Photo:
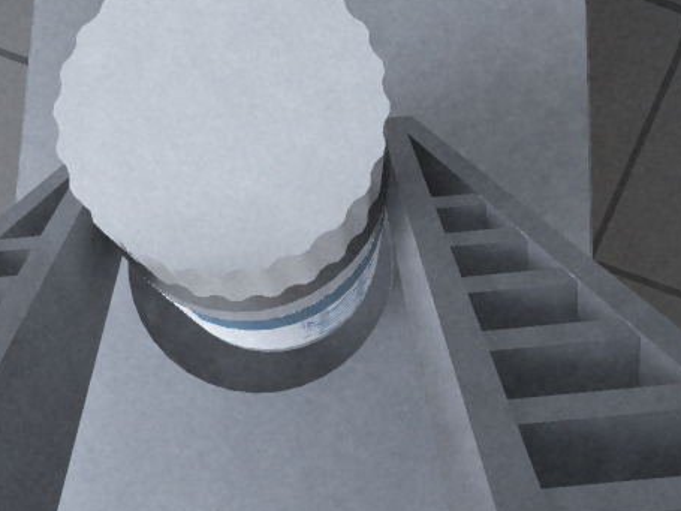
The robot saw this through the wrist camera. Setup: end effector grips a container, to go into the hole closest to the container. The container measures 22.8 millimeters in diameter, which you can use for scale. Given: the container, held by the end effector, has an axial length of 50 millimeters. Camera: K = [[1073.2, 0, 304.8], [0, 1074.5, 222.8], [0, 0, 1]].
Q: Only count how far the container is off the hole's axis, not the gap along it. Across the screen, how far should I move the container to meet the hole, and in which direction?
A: 1.9 mm to the left

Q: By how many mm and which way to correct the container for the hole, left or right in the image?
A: 1.9 mm left
